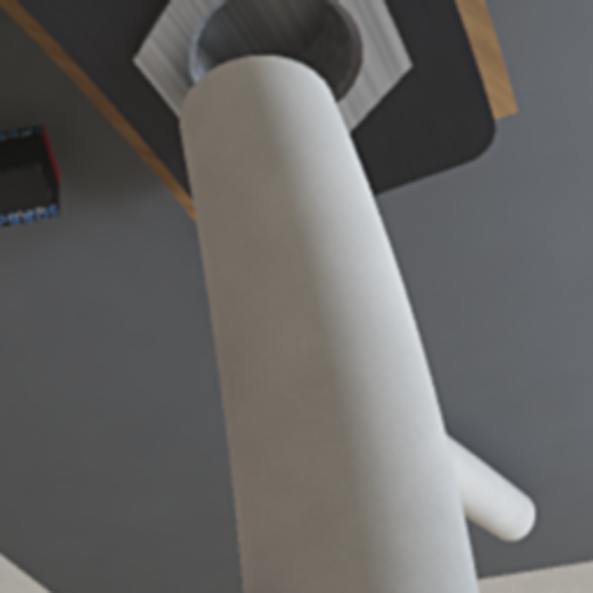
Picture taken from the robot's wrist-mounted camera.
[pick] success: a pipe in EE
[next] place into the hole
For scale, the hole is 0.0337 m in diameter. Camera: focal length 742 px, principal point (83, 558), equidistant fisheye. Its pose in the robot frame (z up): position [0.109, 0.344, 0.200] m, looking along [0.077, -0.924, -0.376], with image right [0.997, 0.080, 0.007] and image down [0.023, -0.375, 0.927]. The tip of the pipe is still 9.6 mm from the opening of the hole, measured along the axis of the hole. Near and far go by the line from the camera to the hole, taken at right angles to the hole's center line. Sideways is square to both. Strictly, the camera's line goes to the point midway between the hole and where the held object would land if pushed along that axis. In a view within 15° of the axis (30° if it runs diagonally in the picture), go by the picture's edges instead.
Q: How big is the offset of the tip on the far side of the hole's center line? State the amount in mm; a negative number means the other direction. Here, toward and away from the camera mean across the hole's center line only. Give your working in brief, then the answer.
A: Tip at (258, 119), hole at (277, 57)
Gap along the axis ≈ 9.6 mm
Pushed straight in, it lands at (250, 95)
Its miss has a component of 29.6 px to the far side
Scale that way ≈ 3.8 px/mm
Offset = 29.6 / 3.8 = 7.8 mm
So: 7.8
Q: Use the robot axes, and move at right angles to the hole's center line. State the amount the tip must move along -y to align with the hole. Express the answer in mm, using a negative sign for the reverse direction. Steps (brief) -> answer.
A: Move right ≈ 8.2 mm, along [0.87, 0.50, 0.00]
Move to the far side ≈ -7.8 mm, along [0.50, -0.87, 0.00]
y: 8.2 × 0.5 + -7.8 × -0.87 = 10.9 mm
So: -10.9
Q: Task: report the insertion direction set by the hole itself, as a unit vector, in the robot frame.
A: [0.00, 0.00, -1.00]
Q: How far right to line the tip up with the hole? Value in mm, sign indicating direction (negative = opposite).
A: 8.2
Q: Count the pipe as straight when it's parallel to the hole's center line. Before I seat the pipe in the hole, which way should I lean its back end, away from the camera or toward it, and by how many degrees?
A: Toward the camera, by 3 degrees.
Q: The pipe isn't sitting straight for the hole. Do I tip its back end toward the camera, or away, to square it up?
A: Toward
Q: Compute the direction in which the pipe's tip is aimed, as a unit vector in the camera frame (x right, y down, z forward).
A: [-0.02, -0.94, 0.33]
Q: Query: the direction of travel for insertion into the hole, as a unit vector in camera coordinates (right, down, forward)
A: [-0.01, -0.93, 0.38]
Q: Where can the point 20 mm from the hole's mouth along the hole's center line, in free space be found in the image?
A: (296, 107)
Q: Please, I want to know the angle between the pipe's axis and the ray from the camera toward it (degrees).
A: 38
